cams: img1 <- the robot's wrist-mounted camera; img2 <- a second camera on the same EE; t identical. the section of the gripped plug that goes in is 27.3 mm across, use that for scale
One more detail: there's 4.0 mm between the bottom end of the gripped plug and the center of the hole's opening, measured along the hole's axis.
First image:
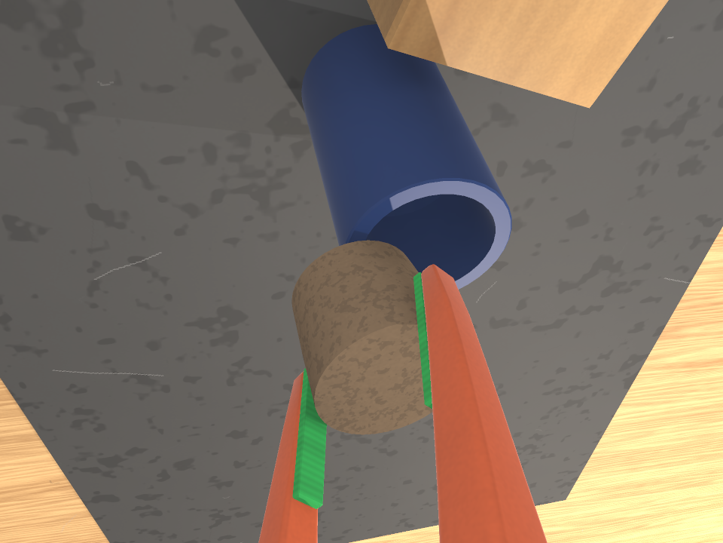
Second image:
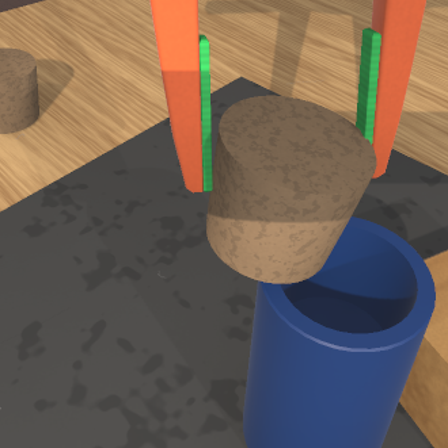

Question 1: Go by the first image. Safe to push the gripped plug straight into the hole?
No. Swing the gripped plug's tail end 7.4° left and 4.5° to the far side, pivoting on its leading end. Move the gripped plug 17 mm right and 1 mm to the near side. Then guide it straight in.
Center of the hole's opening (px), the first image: x=428, y=246
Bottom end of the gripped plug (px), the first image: x=353, y=290
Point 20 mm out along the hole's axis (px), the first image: x=458, y=324
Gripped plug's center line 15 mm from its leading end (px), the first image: x=377, y=344
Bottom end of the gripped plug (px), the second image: x=267, y=234
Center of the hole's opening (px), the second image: x=347, y=274
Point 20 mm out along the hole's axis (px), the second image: x=364, y=199
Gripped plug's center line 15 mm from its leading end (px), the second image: x=286, y=178
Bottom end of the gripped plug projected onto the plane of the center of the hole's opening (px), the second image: x=266, y=248
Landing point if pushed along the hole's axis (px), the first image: x=349, y=276
